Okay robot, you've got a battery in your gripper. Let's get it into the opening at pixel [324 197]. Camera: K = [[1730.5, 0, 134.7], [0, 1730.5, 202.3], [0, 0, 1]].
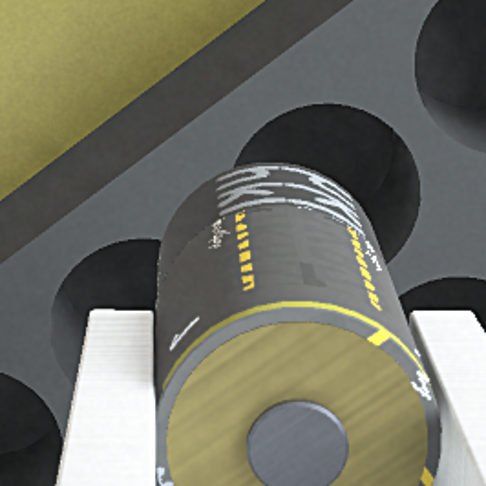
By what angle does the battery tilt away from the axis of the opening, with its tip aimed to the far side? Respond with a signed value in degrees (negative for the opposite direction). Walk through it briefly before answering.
If it were straight, the battery would be seen about 20° from end-on
It's seen about 19° from end-on
Its tail end leans 20 - 19 = 1° to the near side, so its tip points to the far side
Final answer: 1
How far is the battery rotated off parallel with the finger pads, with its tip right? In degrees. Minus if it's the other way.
1
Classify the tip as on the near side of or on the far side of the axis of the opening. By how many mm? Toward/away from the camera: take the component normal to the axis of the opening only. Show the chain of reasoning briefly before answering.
Tip at [268, 268], opening at [324, 197]
Gap along the axis ≈ 43.0 mm
Pushed straight in, it lands at [248, 168]
Its miss has a component of 48.1 px to the near side
Scale that way ≈ 6.77 px/mm
Offset = 48.1 / 6.77 = 7.1 mm
Final answer: near side, 7.1 mm
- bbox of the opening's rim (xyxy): [227, 103, 420, 288]
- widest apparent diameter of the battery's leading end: 221 px
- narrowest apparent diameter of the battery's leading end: 208 px
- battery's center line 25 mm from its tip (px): [280, 344]
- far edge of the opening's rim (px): [347, 284]
